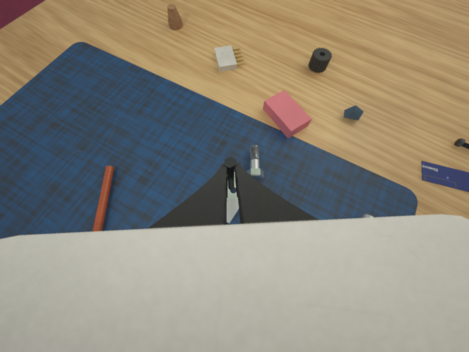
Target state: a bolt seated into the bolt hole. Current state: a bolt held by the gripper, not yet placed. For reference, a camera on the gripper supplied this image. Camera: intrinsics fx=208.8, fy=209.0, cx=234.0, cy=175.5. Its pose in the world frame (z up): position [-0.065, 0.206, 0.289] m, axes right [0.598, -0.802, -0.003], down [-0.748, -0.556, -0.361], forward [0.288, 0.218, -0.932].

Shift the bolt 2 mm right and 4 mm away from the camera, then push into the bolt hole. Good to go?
No. Tilt the bolt's tail end 9 degrees towards the camera, pivoting on its tip. Then make that move, and push it straight in.
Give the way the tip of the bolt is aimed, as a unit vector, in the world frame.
[-0.13, -0.09, -0.99]
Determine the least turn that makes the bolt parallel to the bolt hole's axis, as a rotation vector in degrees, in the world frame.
[5, -7, 0]
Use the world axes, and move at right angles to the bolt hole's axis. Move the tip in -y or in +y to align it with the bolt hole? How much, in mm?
+y, 1 mm
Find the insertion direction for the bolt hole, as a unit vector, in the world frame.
[0.00, 0.00, -1.00]
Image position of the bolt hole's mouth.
(233, 190)
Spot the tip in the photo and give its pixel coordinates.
(231, 187)
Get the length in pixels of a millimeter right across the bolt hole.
0.9
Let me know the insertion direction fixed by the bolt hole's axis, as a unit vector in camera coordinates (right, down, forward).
[0.00, 0.36, 0.93]
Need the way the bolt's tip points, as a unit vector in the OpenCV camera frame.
[0.00, 0.50, 0.87]
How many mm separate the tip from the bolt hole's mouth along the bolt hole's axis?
Unclear at this size: probably 17 to 41 mm. A closer look would settle it.
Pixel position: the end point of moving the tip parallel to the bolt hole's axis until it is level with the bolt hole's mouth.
(231, 194)
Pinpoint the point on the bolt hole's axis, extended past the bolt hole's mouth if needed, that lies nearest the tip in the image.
(233, 183)
